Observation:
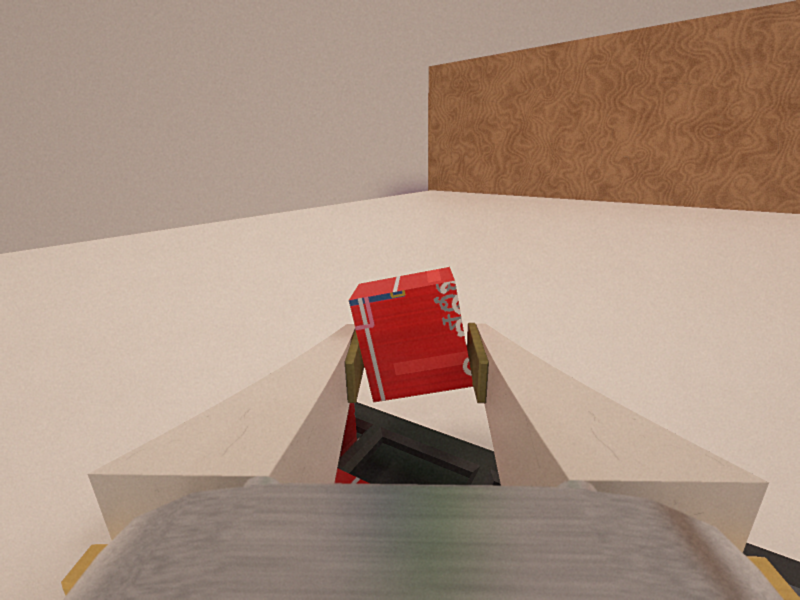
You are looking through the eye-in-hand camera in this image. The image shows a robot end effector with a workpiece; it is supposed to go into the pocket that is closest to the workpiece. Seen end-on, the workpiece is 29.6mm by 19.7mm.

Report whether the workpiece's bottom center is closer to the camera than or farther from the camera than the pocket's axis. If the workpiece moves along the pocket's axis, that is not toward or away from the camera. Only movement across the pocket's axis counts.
Farther
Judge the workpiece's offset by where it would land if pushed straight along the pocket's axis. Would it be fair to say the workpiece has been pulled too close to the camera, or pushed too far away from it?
pushed
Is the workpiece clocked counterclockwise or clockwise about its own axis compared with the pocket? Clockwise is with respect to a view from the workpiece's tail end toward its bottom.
Counterclockwise
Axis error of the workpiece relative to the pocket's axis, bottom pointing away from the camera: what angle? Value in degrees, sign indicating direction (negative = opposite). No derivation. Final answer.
-5.5
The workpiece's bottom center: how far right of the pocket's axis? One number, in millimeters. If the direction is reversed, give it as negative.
+5.2
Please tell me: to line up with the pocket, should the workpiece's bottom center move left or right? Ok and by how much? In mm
5.2 mm left
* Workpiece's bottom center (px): [422, 379]
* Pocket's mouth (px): [406, 472]
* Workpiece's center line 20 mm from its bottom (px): [410, 319]
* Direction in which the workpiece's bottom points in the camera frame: [0.20, 0.95, 0.24]
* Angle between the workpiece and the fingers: 95.4°
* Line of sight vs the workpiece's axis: 63.4°
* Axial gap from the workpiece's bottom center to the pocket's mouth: 29.9 mm
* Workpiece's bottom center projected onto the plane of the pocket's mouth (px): [422, 455]
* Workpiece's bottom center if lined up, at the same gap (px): [405, 393]
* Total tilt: 11.8°
